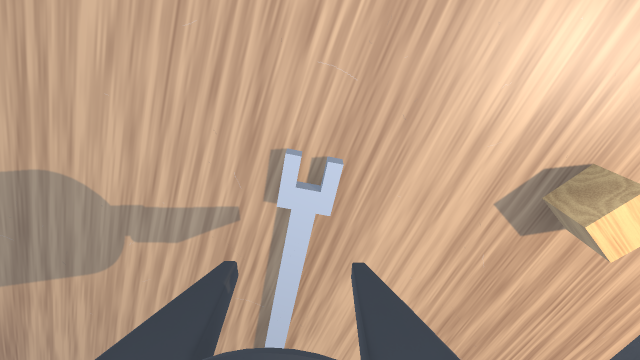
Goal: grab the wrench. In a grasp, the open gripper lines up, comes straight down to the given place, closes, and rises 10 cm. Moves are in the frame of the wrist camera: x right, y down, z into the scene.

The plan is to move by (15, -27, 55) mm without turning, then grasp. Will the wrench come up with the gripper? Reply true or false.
false

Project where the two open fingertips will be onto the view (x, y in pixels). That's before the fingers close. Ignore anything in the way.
(285, 199) and (365, 200)

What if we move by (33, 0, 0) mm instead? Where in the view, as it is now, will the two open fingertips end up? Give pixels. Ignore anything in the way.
(311, 268) and (425, 270)

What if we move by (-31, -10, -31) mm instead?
(122, 267) and (271, 269)
